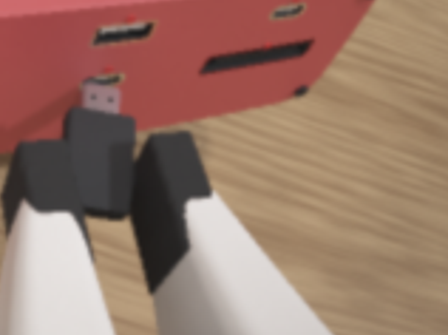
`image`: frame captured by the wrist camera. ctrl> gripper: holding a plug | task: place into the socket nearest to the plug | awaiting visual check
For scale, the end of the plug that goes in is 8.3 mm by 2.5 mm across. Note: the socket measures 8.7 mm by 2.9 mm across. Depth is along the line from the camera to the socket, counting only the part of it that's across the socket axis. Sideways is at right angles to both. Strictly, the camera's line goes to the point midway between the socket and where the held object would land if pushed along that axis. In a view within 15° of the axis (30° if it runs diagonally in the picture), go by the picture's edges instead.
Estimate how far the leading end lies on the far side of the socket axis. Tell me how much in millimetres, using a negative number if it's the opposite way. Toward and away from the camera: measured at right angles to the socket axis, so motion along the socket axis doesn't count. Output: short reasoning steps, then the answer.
Leading end at (100, 87), socket at (102, 81)
Gap along the axis ≈ 1.5 mm
Pushed straight in, it lands at (98, 82)
Its miss has a component of 1.0 px closer to the camera
Scale that way ≈ 2.37 px/mm
Offset = 1.0 / 2.37 = 0.4 mm
Answer: -0.4
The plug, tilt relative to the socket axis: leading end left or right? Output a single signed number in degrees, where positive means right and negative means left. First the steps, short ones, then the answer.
Leading end at (100, 87)
20 mm back along its center line: (96, 176)
If it were straight, that would be at (132, 171)
The difference has a component of 35.9 px left
At about 5.21 px/mm, that's 35.9 / 5.21 = 6.9 mm
Its tail end leans asin(6.9 / 20) = 20° that way, so its leading end points right
Answer: 20
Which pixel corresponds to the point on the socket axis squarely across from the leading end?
(104, 87)
